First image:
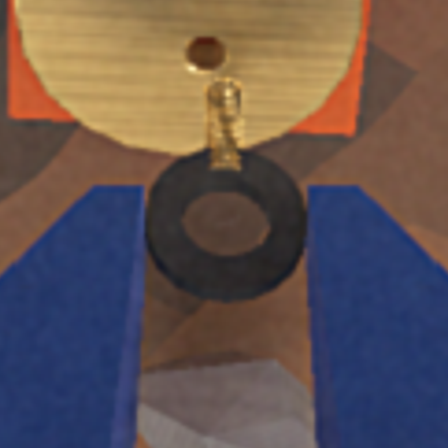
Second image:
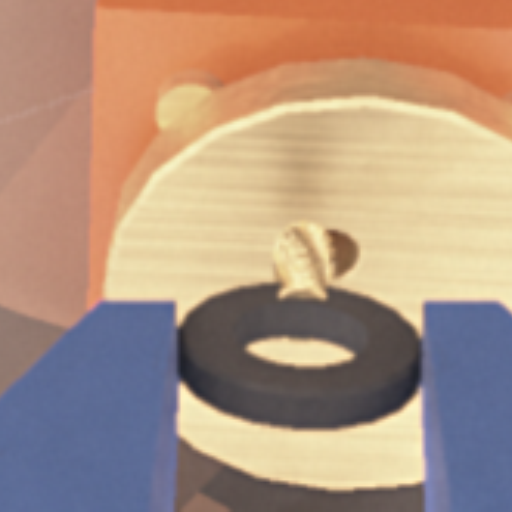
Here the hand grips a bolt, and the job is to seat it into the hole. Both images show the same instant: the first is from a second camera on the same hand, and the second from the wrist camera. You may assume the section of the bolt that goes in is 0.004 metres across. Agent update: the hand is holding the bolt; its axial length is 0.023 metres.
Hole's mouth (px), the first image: [205, 55]
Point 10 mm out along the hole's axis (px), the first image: [204, 116]
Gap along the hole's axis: 2 mm
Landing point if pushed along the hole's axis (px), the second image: [303, 226]

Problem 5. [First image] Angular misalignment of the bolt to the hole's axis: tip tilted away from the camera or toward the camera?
Toward

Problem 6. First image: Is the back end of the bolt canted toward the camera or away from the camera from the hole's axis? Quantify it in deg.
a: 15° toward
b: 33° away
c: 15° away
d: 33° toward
c

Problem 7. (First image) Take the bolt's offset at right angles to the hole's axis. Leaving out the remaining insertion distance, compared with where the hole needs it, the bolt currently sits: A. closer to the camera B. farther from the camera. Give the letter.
B

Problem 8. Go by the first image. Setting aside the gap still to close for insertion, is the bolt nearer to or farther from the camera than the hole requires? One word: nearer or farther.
farther
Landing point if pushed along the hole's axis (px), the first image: [223, 75]
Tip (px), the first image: [223, 89]

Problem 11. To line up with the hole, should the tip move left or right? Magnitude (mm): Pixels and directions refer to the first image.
Left, 2 mm
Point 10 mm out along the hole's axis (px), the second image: [331, 354]
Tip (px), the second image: [303, 248]
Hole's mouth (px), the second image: [329, 255]
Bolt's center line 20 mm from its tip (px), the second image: [298, 387]

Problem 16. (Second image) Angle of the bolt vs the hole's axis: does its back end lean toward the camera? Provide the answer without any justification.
Yes
